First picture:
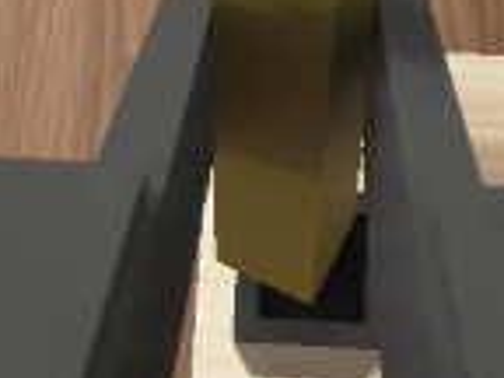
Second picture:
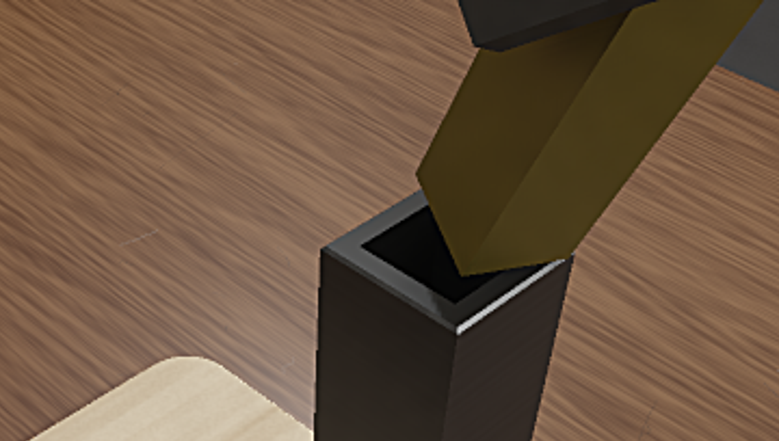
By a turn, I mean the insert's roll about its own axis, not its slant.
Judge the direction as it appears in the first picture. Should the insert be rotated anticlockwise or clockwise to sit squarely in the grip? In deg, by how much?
22° anticlockwise

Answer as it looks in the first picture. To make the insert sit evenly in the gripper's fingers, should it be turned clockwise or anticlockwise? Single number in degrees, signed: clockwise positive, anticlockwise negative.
-22
